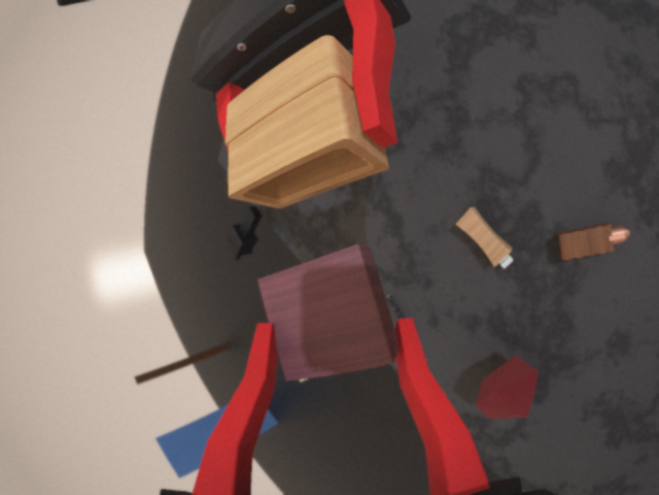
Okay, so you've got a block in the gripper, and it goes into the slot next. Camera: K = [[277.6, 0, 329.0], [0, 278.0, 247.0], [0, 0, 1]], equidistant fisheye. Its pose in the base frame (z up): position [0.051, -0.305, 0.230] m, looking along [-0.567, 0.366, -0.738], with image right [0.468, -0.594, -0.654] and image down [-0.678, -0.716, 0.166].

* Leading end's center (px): (313, 263)
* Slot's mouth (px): (304, 181)
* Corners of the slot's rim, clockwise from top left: (244, 195), (342, 149), (371, 168), (279, 203)
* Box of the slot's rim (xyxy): [244, 149, 371, 203]
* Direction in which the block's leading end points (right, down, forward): [-0.27, -0.94, 0.18]
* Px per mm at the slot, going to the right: 2.5
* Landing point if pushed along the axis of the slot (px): (305, 193)

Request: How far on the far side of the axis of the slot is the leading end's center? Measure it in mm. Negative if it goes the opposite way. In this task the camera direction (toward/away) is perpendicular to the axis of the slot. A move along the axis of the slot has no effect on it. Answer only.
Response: 13.2

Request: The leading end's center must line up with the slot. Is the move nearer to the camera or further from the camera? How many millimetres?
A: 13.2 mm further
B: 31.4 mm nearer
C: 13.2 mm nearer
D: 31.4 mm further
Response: C

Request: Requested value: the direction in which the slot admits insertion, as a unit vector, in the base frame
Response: [0.52, 0.83, -0.19]

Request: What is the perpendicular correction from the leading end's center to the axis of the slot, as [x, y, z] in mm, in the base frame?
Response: [9.2, -3.7, 8.8]

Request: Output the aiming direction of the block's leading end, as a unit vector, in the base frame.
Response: [0.41, 0.91, -0.11]

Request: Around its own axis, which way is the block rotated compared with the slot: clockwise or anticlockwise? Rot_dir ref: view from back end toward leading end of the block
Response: Clockwise

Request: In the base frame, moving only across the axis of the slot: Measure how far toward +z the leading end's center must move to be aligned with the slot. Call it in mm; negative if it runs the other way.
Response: 8.8

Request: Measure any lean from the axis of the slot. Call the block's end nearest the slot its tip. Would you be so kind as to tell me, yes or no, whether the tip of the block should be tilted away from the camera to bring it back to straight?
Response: No

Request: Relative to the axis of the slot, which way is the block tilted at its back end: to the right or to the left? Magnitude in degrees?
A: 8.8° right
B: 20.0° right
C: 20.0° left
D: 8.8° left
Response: A

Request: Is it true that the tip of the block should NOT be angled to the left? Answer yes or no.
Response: yes

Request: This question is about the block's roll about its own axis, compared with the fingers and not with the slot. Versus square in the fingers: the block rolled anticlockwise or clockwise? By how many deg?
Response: Anticlockwise, 22.1°
